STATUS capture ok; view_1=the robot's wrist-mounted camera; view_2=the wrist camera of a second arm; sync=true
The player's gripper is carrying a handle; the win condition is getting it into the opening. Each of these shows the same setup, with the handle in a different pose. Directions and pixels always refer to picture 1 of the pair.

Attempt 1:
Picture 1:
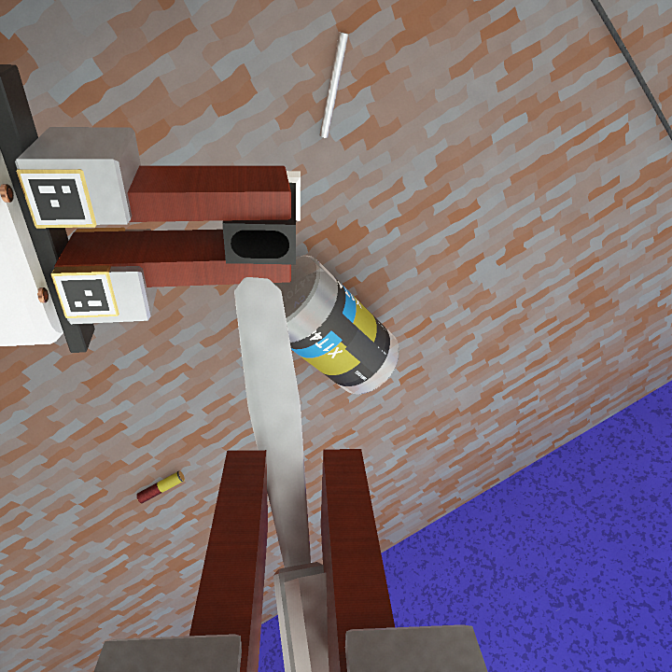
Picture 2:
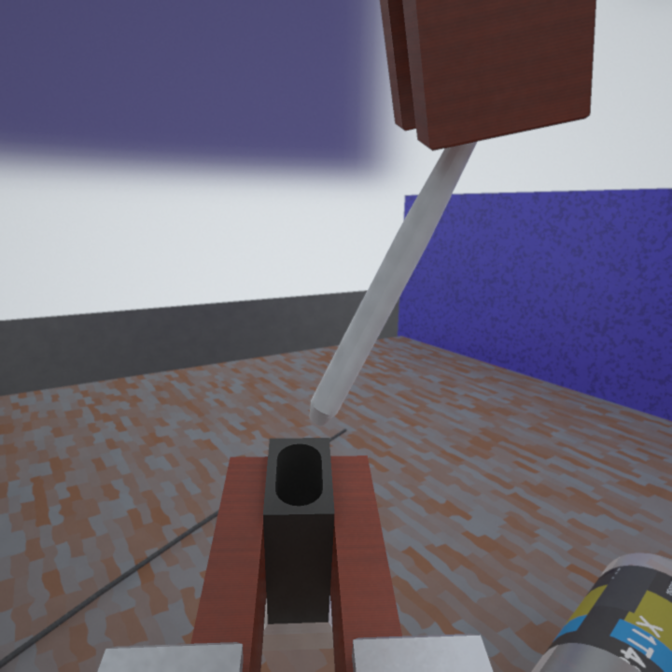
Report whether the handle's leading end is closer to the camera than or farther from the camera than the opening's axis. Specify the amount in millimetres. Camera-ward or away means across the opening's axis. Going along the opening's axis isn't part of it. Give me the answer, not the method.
Farther, 4.1 mm

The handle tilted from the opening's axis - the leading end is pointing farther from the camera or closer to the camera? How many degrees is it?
Closer, 23°

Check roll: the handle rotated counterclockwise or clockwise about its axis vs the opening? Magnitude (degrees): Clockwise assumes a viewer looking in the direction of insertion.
Clockwise, 18°

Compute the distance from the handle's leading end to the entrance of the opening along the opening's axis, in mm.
15.7 mm

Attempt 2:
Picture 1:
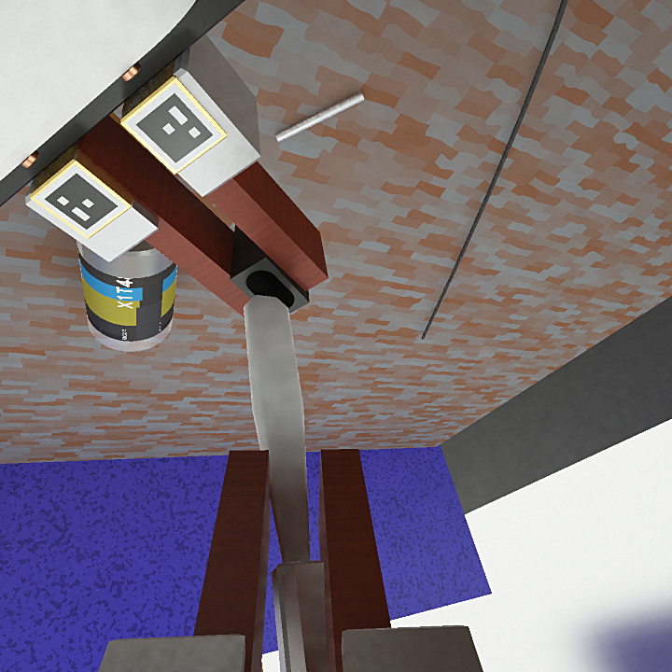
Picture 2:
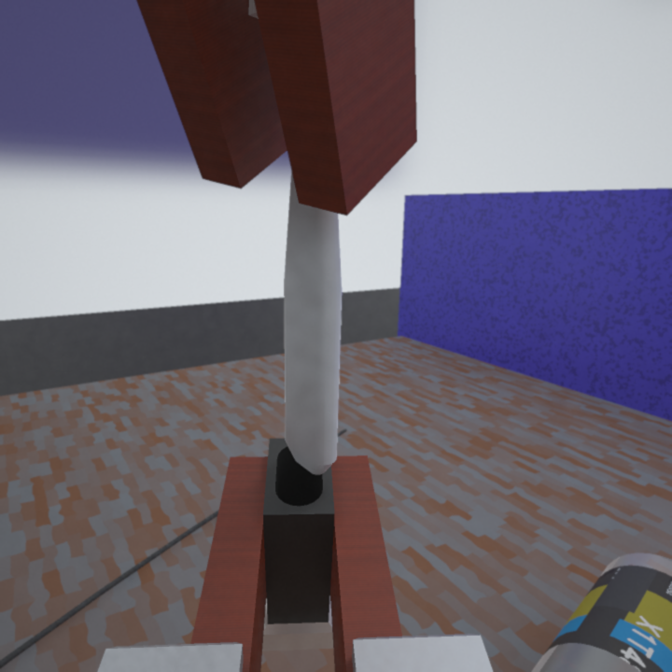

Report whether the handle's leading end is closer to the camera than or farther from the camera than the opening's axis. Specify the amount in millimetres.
Farther, 1.6 mm

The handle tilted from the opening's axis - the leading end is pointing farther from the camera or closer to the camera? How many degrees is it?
Closer, 7°

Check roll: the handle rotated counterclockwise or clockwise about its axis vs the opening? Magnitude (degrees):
Counterclockwise, 37°

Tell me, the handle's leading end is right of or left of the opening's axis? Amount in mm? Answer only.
Left, 1.7 mm

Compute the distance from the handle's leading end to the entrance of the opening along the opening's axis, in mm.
2.2 mm

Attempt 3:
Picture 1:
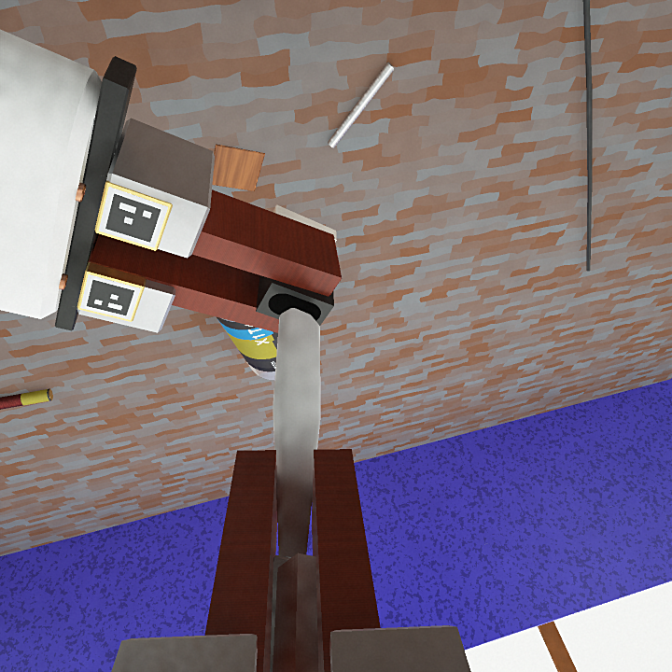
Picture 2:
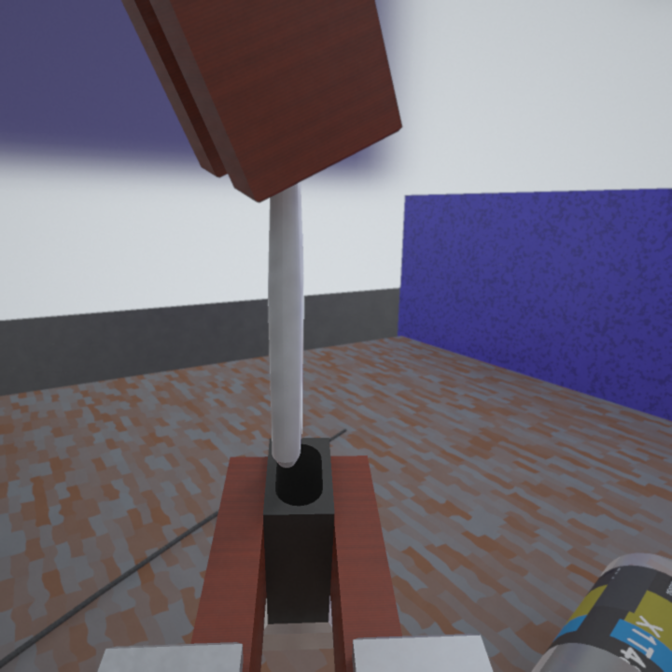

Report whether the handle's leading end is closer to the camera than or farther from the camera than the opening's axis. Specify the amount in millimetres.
Closer, 1.9 mm

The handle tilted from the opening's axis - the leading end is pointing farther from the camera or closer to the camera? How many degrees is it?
0°

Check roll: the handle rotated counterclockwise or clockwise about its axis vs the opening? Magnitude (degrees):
Clockwise, 3°

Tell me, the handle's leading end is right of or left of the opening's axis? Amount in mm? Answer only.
Right, 1.8 mm

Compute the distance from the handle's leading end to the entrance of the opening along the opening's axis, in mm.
4.8 mm

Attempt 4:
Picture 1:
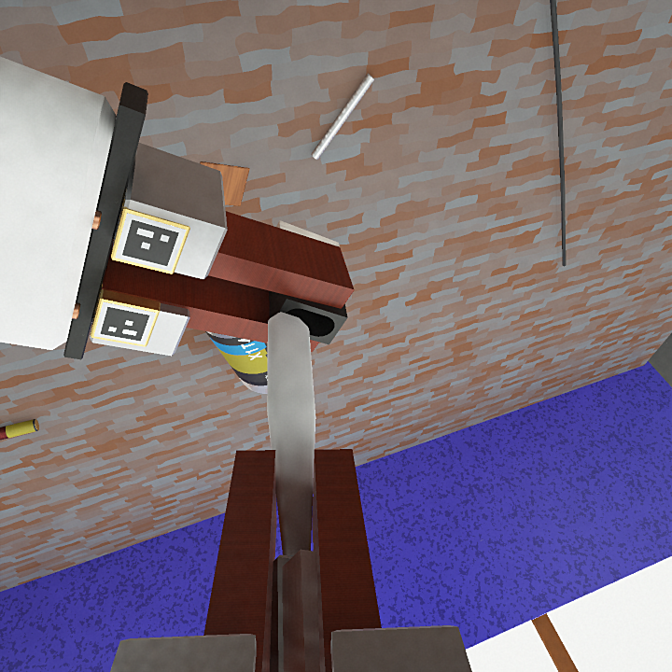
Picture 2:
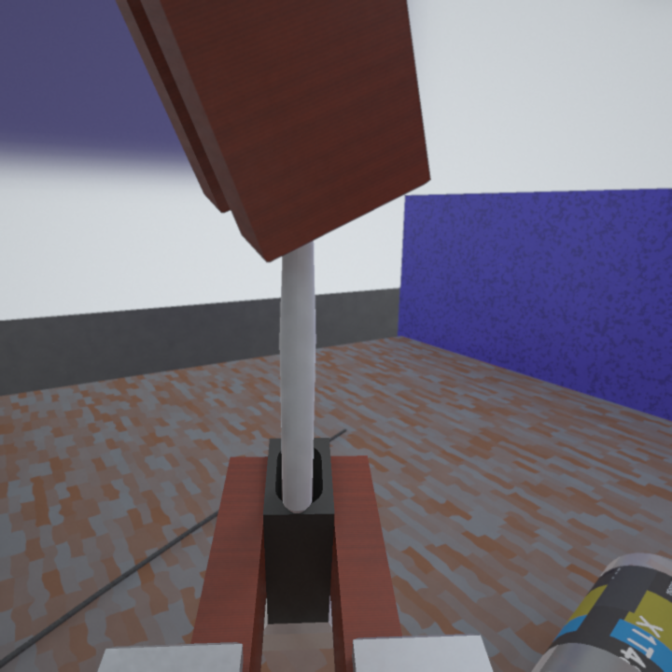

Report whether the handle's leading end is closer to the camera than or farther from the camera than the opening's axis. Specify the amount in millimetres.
Closer, 4.0 mm

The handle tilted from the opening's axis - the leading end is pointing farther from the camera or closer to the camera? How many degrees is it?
Farther, 1°

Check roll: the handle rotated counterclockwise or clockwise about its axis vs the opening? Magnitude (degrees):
Clockwise, 1°

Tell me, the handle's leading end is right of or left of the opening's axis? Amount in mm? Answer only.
Left, 6.7 mm

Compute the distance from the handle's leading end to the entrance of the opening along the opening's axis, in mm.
1.2 mm

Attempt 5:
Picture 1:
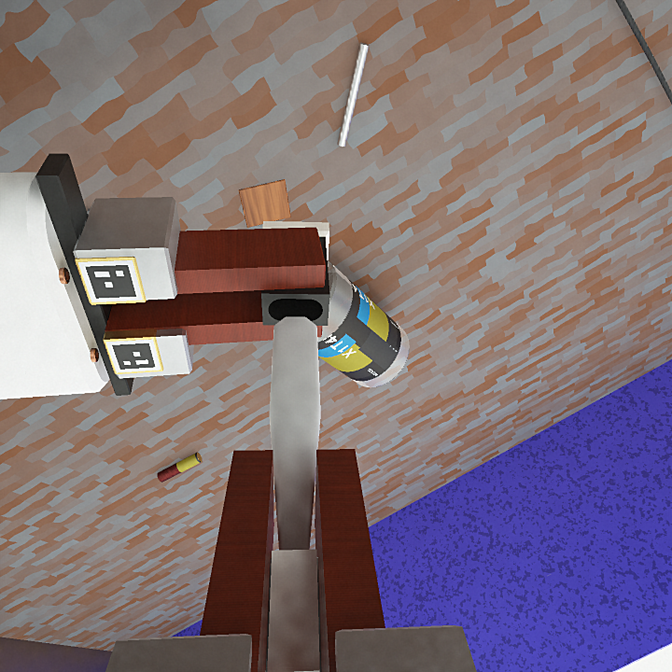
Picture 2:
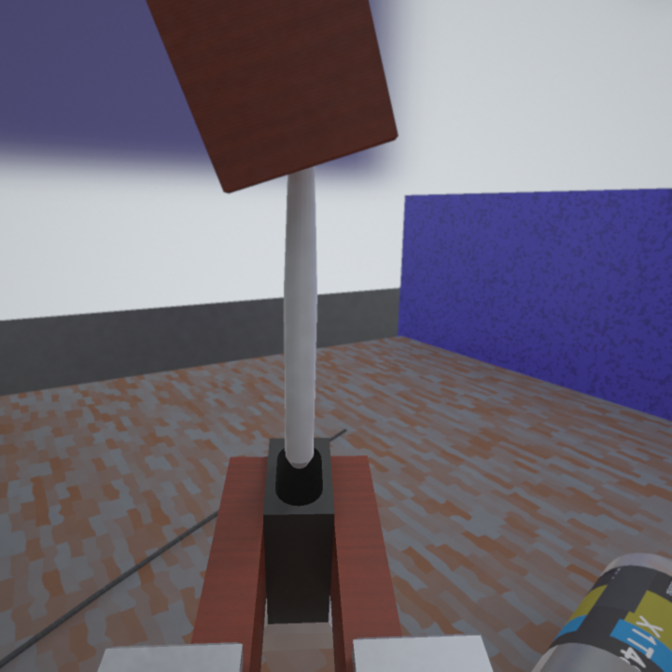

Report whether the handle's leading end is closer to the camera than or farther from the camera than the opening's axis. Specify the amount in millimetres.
0.0 mm

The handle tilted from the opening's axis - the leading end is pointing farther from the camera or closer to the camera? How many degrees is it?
0°

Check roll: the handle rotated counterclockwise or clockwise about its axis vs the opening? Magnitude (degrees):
0°

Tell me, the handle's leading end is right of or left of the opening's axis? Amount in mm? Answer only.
0.0 mm

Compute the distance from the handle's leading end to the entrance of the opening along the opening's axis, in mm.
5.3 mm

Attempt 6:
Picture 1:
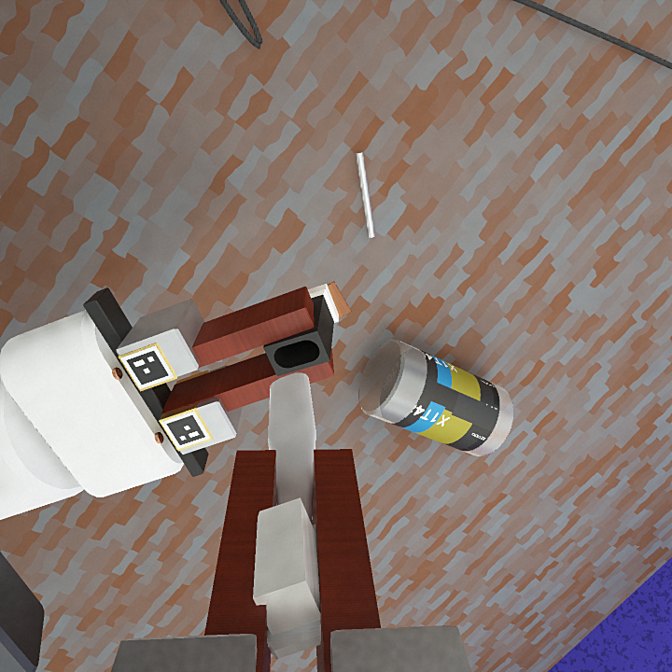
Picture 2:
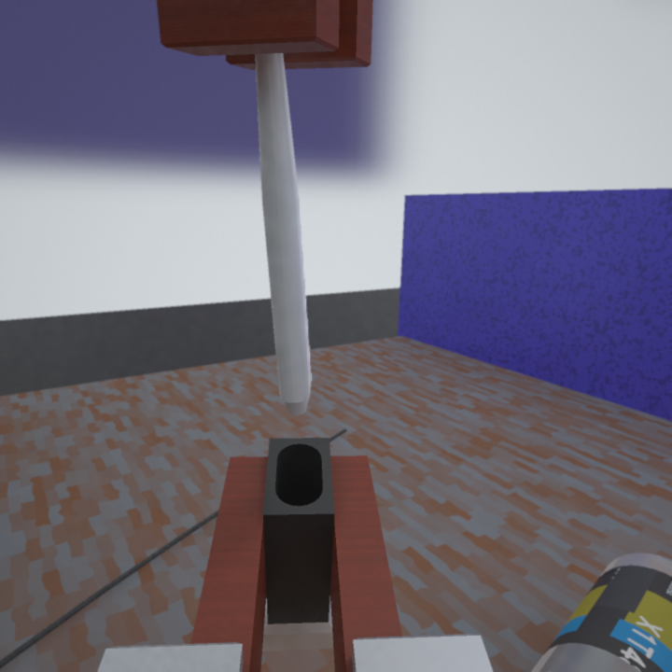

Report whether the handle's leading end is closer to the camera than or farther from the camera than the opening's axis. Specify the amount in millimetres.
0.0 mm

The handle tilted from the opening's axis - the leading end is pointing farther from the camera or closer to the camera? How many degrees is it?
Farther, 10°

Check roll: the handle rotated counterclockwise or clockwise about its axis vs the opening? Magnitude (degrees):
Clockwise, 2°

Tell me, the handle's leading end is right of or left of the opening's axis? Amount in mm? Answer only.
Left, 0.6 mm

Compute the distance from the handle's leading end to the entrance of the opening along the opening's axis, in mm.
18.5 mm
